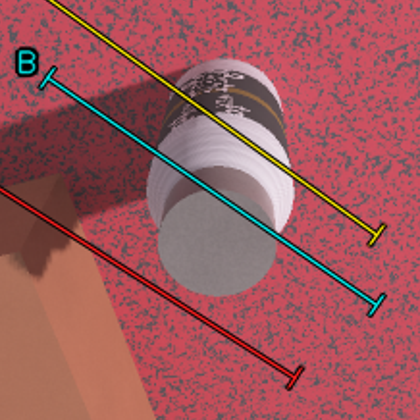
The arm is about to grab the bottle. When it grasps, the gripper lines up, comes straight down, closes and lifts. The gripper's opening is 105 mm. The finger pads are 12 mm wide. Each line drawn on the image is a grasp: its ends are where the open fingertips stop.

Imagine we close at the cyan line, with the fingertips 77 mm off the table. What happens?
It's held firmly, and lifts cleanly.
